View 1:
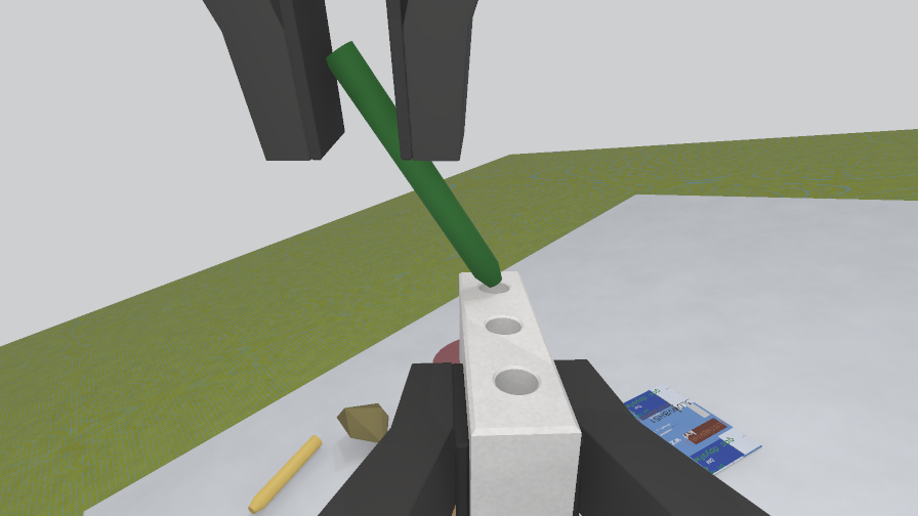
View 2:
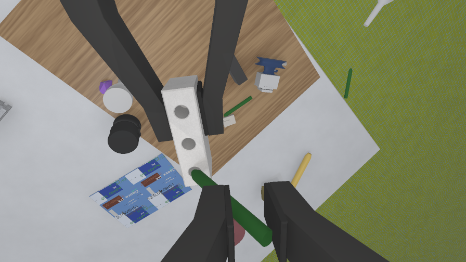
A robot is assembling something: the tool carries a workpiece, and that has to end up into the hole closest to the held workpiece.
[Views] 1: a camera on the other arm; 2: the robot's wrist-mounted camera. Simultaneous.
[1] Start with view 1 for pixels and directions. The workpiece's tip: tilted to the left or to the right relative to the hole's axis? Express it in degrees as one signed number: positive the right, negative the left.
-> 32
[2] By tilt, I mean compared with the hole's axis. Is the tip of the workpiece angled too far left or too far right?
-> Too far right
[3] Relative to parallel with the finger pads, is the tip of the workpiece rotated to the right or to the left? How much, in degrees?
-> 32° right
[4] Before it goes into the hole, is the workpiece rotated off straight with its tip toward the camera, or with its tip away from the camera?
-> It's rotated with its tip away from the camera.
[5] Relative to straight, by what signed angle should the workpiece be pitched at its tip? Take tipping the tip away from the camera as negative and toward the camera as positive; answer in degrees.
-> +6°
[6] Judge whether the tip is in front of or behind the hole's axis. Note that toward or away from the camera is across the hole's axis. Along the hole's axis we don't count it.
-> In front
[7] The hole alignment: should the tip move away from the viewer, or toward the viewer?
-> Away
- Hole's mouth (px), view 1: (494, 286)
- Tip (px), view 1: (494, 282)
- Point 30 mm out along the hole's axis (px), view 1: (497, 164)
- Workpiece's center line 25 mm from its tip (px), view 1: (438, 198)
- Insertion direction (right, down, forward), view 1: [0.01, 0.93, 0.36]
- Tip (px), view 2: (194, 172)
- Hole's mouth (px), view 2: (194, 172)
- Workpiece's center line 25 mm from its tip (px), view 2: (217, 193)
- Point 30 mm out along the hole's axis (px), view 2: (190, 210)
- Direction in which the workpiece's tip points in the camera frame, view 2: [-0.59, -0.28, 0.76]
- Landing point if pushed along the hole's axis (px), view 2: (194, 170)
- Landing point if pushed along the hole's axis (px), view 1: (494, 288)
